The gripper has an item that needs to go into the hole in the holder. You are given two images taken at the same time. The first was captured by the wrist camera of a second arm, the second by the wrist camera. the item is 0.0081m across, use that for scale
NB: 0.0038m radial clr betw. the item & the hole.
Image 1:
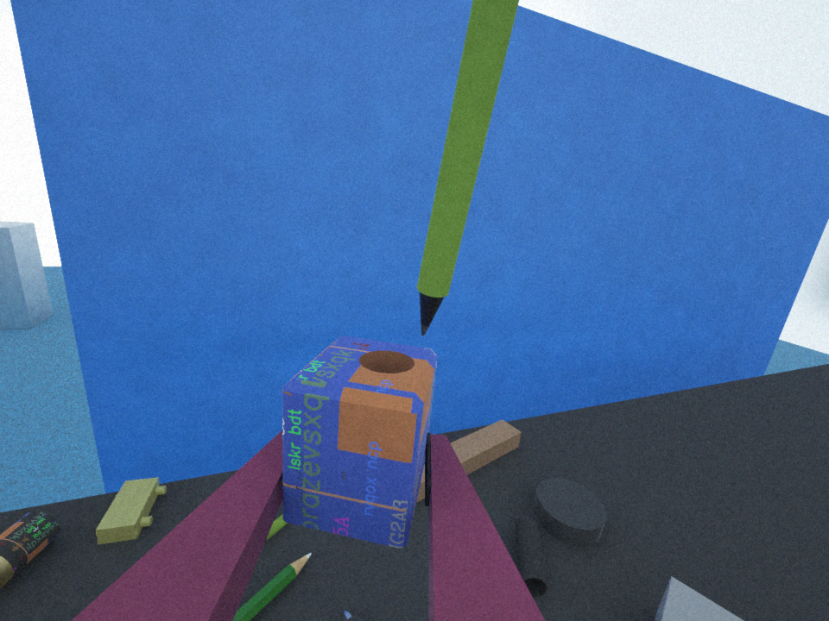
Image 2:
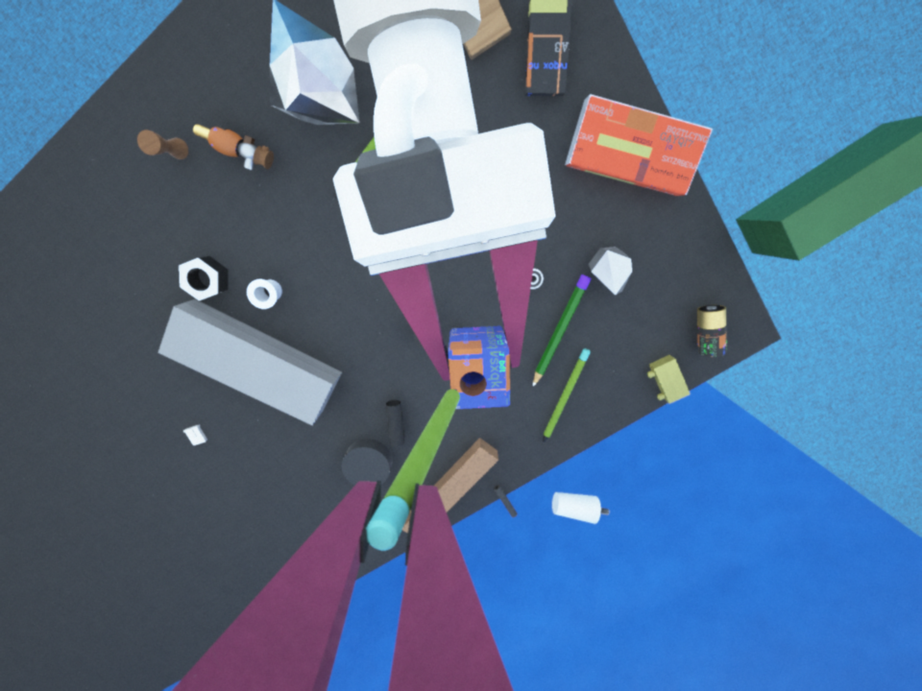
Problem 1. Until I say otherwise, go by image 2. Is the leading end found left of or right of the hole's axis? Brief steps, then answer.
Leading end at (456, 389), hole at (473, 384)
Gap along the axis ≈ 9.9 mm
Pushed straight in, it lands at (456, 381)
Its miss has a component of 16.8 px left
Scale that way ≈ 1.76 px/mm
Offset = 16.8 / 1.76 = 9.5 mm
Answer: Left
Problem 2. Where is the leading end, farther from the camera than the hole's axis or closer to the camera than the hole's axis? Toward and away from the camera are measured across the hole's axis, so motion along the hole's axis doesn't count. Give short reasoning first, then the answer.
Image 2: leading end at (456, 389), hole at (473, 384)
Image 1: leading end at (422, 334), hole at (387, 361)
Let g be the gap along the axis, d the offset away from image 2's camera, and s the offset to the right in image 2
s ≈ -9.6 mm
In image 2 it looks 2.5 mm out along the axis: 0.44 g + 0.9 d + 0.04 s = 2.5
In image 1 it looks 7.5 mm out along the axis: 0.92 g + 0.39 d + 0.1 s = 7.5
Solving: g = 9.9 mm, d = -1.6 mm
Answer: Closer
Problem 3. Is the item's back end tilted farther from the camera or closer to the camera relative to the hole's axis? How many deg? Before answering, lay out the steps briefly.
Leading end at (456, 389)
50 mm back along its center line: (439, 422)
If it were straight, that would be at (454, 442)
The difference has a component of 18.5 px closer to the camera
At about 2.01 px/mm, that's 18.5 / 2.01 = 9.2 mm
Its back end leans asin(9.2 / 50) = 11° that way, so its leading end points farther from the camera
Answer: 11° closer
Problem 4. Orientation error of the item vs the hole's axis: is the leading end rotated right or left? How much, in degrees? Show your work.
Leading end at (456, 389)
50 mm back along its center line: (439, 422)
If it were straight, that would be at (454, 442)
The difference has a component of 14.6 px left
At about 2.33 px/mm, that's 14.6 / 2.33 = 6.3 mm
Its back end leans asin(6.3 / 50) = 7° that way, so its leading end points right
Answer: 7° right
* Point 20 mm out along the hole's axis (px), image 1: (392, 291)
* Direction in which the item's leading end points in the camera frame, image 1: [-0.17, 0.88, 0.45]
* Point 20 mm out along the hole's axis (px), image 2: (474, 400)
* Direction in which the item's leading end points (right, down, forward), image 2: [0.14, -0.17, 0.98]
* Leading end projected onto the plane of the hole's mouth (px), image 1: (419, 369)
